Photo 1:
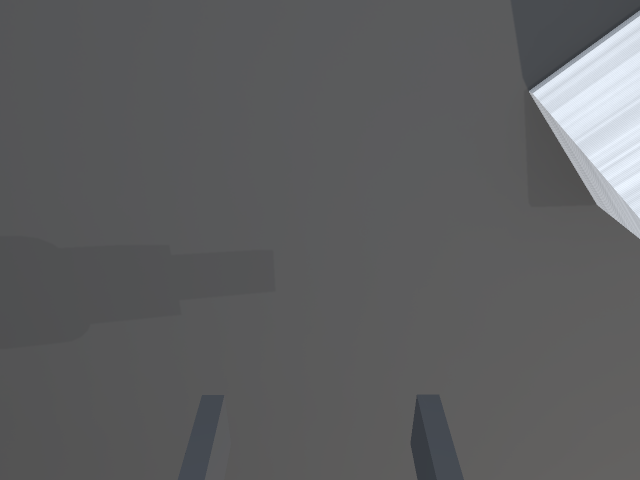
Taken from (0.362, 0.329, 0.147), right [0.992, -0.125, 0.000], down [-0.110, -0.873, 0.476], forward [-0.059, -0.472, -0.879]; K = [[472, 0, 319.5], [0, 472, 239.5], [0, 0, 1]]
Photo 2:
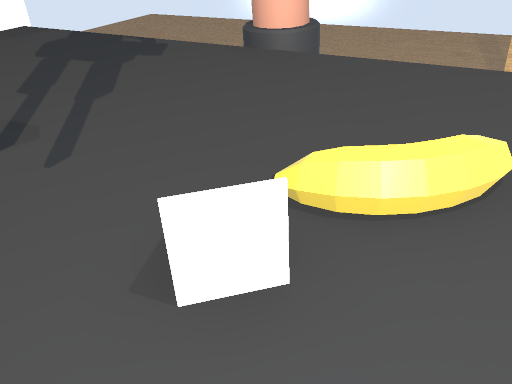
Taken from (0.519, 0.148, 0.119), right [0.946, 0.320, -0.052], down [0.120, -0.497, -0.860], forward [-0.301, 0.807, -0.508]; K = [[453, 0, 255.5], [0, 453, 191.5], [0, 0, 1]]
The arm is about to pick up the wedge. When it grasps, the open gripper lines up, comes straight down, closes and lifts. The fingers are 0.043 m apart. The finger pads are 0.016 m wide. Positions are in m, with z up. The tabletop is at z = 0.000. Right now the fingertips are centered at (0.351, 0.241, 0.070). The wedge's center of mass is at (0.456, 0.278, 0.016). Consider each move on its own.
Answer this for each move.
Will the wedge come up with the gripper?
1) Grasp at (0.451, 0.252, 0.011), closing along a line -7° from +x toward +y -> No
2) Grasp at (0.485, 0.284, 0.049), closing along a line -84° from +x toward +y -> No
